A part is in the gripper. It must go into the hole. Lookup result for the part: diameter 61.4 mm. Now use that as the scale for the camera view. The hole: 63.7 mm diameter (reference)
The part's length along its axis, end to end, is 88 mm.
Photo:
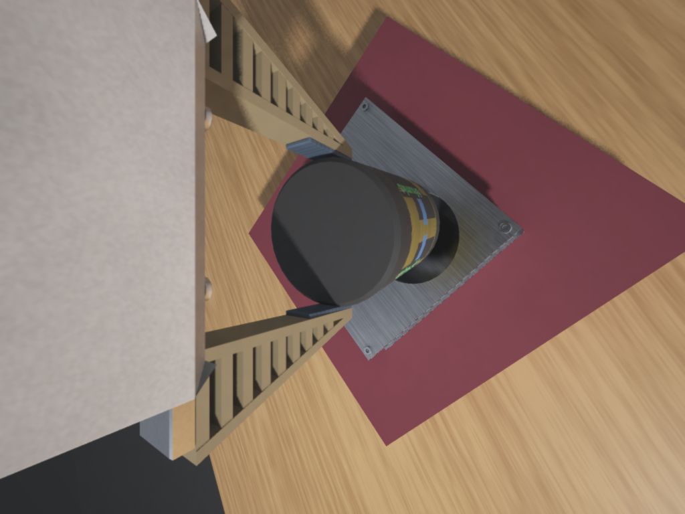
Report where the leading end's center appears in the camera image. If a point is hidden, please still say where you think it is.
(392, 224)
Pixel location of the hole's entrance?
(410, 237)
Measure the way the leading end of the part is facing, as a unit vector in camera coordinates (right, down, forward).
[0.46, -0.14, 0.88]
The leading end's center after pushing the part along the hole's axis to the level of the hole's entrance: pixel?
(398, 226)
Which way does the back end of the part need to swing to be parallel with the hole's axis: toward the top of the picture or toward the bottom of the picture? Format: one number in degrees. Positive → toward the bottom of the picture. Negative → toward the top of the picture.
-7
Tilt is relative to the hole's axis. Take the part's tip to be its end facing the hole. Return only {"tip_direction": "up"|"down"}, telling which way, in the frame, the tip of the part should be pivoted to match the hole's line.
{"tip_direction": "down"}
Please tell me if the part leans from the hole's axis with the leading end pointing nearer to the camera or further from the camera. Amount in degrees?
Further, 8°
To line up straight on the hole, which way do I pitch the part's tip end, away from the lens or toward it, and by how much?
Toward the lens, 8°
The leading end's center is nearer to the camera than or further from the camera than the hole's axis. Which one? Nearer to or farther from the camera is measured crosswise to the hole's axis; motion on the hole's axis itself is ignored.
Further
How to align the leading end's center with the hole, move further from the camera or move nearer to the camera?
Nearer
